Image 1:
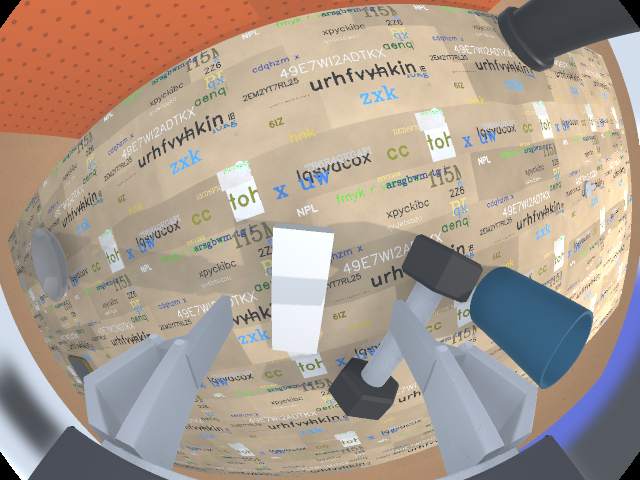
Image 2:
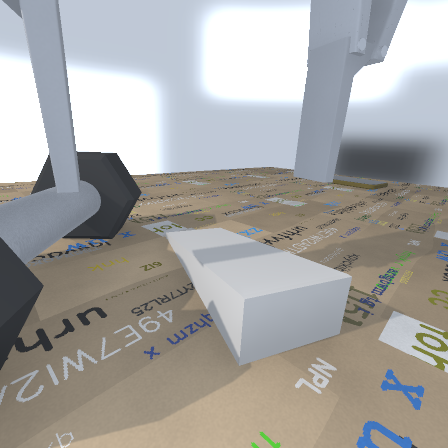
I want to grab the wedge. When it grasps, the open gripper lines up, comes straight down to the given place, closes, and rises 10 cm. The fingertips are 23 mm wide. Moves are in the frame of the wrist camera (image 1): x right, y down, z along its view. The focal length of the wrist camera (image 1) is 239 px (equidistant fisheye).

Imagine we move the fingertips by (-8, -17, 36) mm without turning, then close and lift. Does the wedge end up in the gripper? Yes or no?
Yes
